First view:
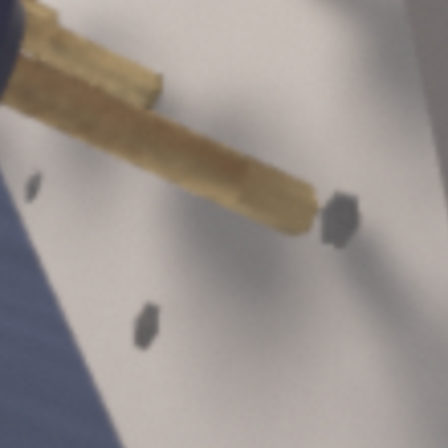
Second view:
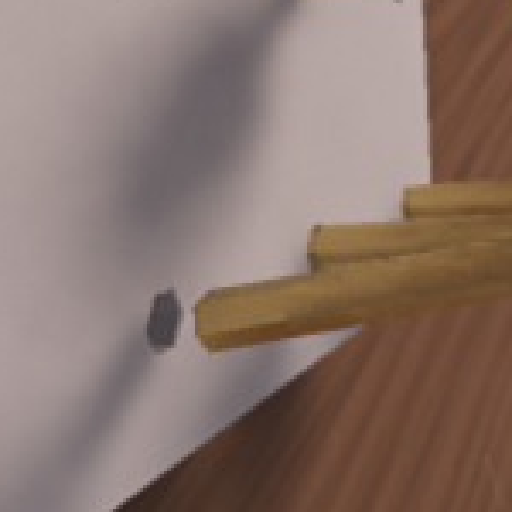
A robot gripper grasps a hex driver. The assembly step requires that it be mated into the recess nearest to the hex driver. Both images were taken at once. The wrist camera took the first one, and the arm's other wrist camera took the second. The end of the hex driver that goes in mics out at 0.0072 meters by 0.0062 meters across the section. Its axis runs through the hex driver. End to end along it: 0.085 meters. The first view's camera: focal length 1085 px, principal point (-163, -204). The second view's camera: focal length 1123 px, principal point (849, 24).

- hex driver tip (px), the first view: (305, 212)
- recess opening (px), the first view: (339, 218)
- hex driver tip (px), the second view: (204, 322)
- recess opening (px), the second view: (165, 322)
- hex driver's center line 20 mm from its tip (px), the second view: (384, 290)
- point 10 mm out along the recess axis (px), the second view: (254, 316)
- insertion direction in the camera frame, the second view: [-1.00, 0.05, -0.07]
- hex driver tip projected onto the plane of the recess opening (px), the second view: (158, 324)
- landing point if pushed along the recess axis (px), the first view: (340, 229)
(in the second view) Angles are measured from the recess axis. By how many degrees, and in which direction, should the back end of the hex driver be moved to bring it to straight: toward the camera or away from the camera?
2°, toward the camera
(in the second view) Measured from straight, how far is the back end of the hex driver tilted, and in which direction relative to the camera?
2°, away from the camera
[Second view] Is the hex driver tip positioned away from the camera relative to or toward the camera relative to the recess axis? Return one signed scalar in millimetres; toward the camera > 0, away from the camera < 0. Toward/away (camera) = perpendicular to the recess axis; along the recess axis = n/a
1.4
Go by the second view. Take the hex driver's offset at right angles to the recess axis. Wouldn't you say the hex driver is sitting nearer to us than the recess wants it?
Yes
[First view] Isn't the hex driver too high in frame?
No
